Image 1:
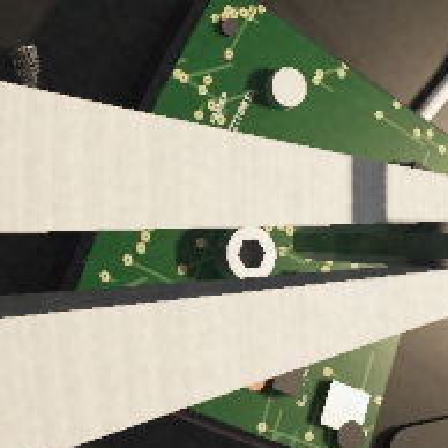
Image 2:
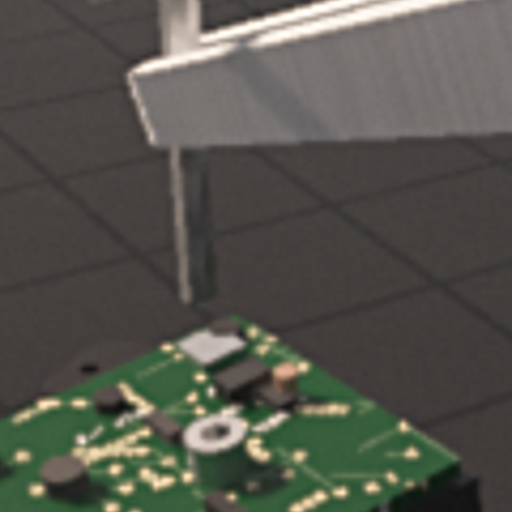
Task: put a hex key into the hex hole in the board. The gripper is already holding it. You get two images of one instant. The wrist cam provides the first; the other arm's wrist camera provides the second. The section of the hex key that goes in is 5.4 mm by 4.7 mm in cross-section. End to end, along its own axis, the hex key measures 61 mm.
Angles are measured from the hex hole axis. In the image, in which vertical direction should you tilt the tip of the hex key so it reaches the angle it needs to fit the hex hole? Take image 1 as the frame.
Down
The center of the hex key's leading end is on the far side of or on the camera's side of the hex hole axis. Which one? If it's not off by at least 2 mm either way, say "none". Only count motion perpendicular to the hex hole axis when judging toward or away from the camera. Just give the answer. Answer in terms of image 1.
none
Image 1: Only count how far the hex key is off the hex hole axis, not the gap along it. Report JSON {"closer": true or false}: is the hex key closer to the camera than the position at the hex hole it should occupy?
{"closer": true}
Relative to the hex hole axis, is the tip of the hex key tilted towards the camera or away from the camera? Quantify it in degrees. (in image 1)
Away, 2.1°
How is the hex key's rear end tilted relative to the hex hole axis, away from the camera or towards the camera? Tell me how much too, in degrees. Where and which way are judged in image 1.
Towards, 2.1°
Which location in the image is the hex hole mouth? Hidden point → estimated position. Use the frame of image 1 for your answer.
(251, 253)
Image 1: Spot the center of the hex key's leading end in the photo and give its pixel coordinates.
(306, 241)
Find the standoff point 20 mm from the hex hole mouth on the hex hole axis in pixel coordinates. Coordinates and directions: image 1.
(296, 247)
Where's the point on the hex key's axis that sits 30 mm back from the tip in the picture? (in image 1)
(403, 243)
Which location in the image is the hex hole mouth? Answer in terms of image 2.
(215, 432)
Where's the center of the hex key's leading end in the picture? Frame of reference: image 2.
(199, 298)
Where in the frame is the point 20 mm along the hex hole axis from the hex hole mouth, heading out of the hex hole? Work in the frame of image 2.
(199, 329)
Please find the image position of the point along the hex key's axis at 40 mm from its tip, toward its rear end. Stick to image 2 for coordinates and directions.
(182, 61)
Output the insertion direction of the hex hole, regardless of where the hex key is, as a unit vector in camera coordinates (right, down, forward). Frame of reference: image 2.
[0.00, 0.89, 0.46]
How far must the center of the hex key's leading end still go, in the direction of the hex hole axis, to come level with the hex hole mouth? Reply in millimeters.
26.2 mm
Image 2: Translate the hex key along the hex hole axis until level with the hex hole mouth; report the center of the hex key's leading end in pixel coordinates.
(219, 435)
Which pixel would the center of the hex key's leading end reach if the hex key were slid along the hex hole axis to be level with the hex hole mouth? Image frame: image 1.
(245, 250)
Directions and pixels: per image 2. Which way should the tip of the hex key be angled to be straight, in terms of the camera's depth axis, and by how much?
Away from the camera, 2.3°
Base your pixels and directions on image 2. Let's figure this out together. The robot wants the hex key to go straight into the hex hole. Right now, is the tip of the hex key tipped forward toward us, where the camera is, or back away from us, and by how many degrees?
Forward toward us, 2.3 degrees.
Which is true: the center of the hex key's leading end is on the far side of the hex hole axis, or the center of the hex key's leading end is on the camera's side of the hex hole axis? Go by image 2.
Camera's side
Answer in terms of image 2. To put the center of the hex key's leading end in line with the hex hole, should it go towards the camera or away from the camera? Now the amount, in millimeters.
Away, 1.2 mm
